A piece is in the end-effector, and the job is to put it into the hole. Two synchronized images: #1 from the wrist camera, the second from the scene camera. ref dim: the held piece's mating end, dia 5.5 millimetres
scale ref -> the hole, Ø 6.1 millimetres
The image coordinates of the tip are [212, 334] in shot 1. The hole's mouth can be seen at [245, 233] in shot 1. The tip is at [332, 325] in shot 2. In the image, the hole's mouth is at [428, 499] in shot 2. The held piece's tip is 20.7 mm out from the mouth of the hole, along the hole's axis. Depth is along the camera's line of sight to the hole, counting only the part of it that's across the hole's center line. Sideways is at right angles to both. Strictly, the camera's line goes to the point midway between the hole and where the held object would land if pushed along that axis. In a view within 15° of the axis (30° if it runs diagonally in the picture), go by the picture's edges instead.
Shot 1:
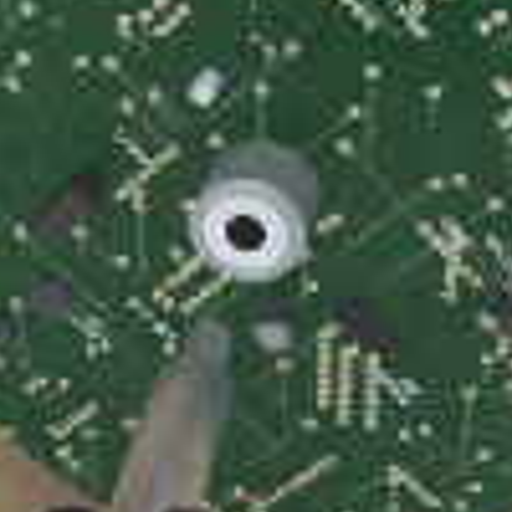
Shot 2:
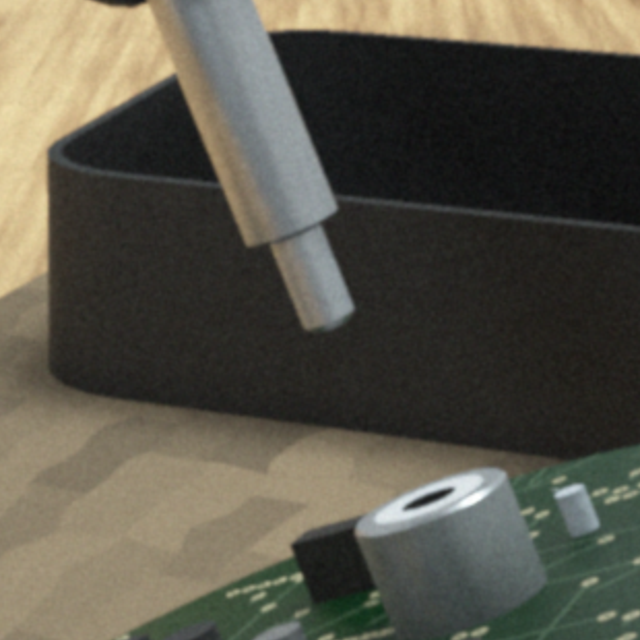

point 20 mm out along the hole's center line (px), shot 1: [210, 313]
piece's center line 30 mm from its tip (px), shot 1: [161, 490]
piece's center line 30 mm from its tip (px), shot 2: [221, 53]
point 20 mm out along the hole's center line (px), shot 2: [357, 321]
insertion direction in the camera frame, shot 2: [0.37, 0.92, 0.08]
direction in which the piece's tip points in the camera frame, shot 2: [0.38, 0.92, 0.12]
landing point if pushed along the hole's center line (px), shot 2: [406, 510]
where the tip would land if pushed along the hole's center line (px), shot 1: [247, 250]
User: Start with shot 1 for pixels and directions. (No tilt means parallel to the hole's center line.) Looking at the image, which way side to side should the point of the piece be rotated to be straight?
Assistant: Right
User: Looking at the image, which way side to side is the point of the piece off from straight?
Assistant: Left
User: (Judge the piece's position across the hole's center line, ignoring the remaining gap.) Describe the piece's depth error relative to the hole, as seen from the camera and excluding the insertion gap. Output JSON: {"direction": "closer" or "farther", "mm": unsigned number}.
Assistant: {"direction": "farther", "mm": 3}
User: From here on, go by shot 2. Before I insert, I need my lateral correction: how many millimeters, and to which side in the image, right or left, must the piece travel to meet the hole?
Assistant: 3 mm, right
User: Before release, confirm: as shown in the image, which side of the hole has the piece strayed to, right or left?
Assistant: Left
